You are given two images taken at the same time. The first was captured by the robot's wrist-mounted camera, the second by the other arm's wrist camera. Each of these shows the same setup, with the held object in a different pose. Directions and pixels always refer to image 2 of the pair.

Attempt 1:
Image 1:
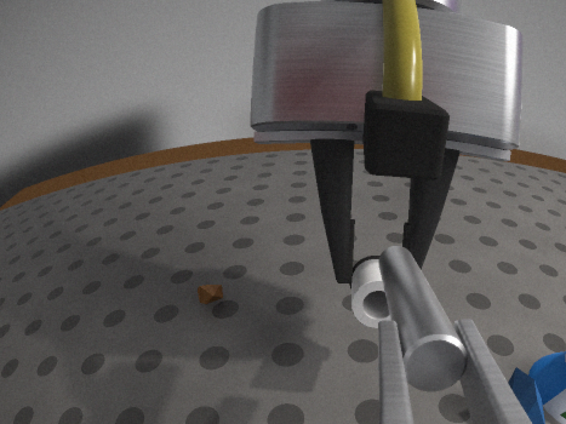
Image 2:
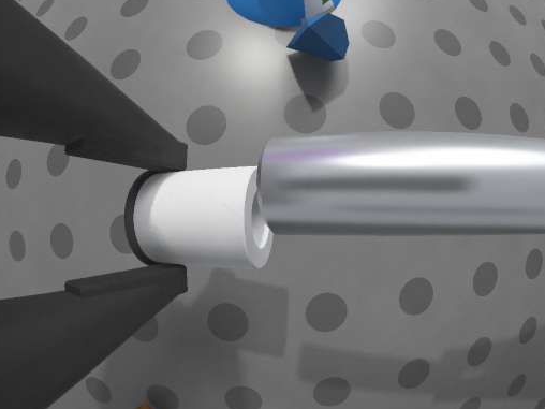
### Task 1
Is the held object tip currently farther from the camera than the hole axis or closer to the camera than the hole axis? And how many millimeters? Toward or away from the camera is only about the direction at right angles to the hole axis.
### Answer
Closer, 26 mm
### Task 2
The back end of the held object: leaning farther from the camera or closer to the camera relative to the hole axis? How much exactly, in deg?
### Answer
Closer, 4°
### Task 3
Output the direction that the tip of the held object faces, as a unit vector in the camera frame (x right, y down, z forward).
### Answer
[-0.96, 0.00, 0.28]
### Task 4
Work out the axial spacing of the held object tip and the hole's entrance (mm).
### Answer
10 mm

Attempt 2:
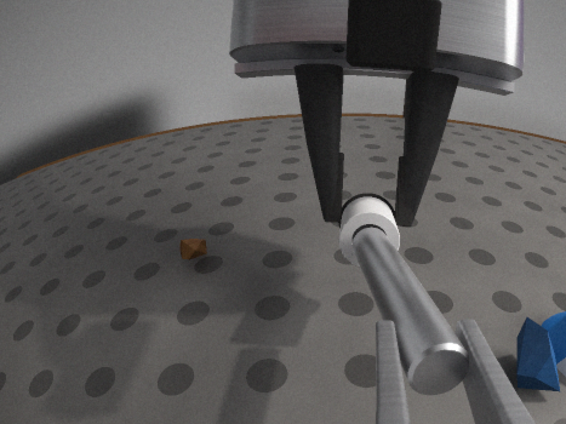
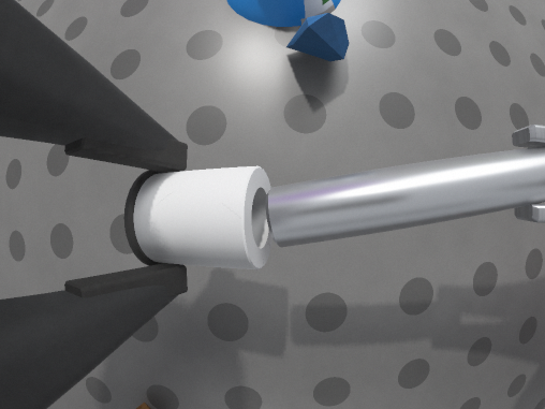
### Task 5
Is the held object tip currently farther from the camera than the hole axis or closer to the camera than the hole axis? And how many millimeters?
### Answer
0 mm
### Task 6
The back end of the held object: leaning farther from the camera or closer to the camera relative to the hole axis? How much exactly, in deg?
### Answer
0°
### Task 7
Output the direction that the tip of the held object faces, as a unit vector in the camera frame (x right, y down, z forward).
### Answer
[-0.97, 0.16, 0.21]
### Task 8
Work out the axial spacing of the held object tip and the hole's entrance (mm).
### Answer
3 mm

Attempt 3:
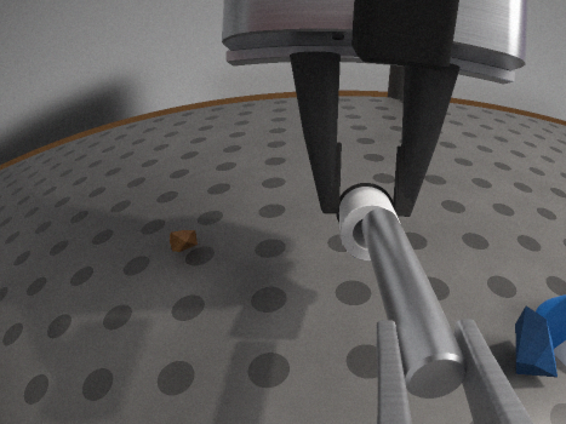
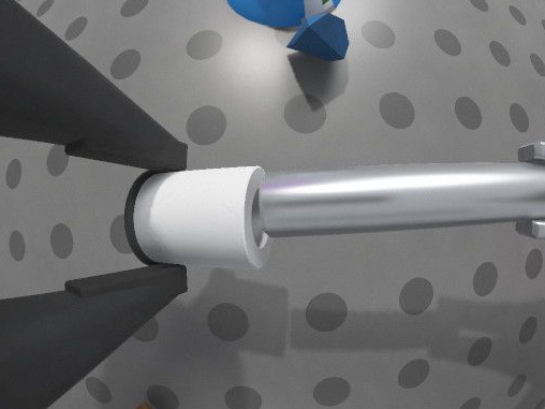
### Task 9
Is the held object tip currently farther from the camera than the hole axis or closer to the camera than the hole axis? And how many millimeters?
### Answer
Closer, 6 mm
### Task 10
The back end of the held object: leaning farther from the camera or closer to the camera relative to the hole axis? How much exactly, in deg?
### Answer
Farther, 4°
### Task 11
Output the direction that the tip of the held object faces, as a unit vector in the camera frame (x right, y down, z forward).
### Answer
[-0.99, 0.06, 0.15]
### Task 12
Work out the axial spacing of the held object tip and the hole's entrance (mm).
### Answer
3 mm

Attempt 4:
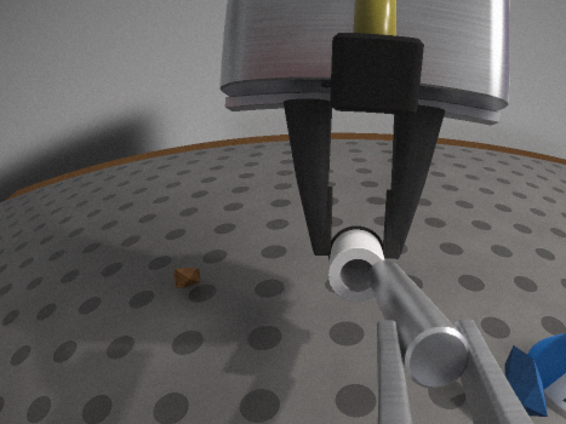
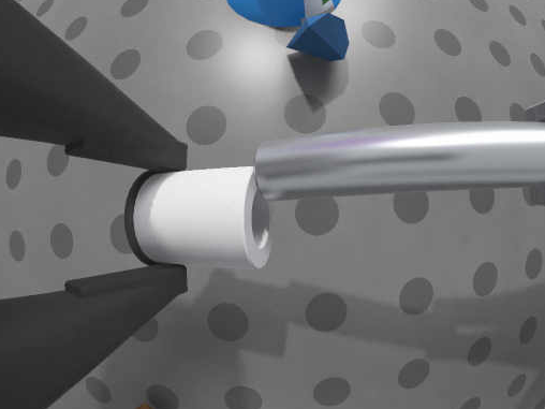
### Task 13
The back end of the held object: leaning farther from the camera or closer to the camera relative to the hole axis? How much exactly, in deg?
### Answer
Closer, 9°
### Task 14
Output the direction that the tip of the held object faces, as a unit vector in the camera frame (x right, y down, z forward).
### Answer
[-0.93, 0.04, 0.36]
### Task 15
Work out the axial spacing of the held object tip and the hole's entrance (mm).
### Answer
1 mm

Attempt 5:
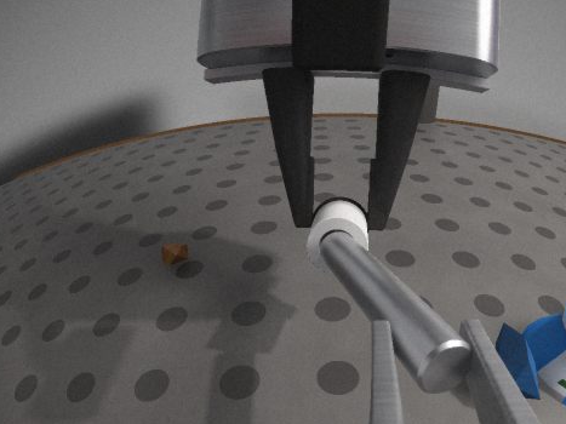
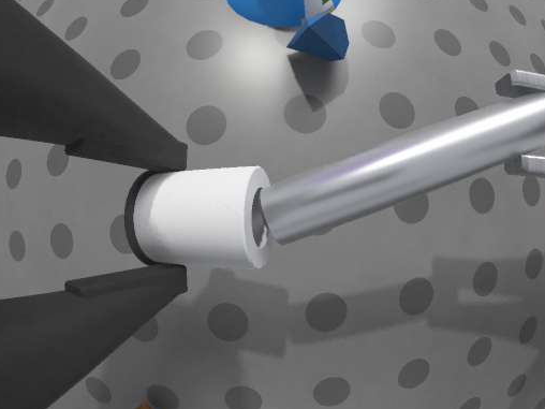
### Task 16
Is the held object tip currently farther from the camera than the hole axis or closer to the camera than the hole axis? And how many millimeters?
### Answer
0 mm
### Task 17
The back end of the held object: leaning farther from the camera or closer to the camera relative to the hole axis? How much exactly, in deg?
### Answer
Closer, 2°
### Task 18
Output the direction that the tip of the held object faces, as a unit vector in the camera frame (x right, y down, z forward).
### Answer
[-0.92, 0.34, 0.22]
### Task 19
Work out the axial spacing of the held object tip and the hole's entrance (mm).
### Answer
2 mm

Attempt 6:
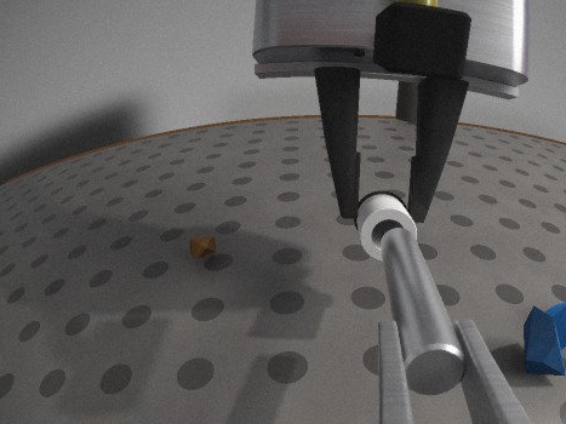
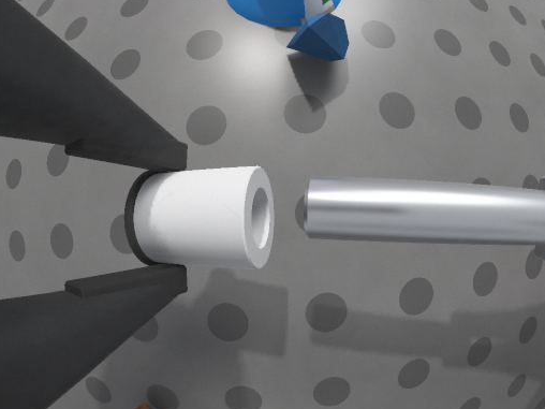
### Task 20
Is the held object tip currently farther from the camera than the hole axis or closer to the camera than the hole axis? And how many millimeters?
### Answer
0 mm
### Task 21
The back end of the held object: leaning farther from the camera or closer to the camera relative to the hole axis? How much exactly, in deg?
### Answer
0°
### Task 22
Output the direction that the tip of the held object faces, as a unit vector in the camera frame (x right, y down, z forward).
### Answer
[-0.98, -0.04, 0.20]
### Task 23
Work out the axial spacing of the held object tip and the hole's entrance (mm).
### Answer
12 mm
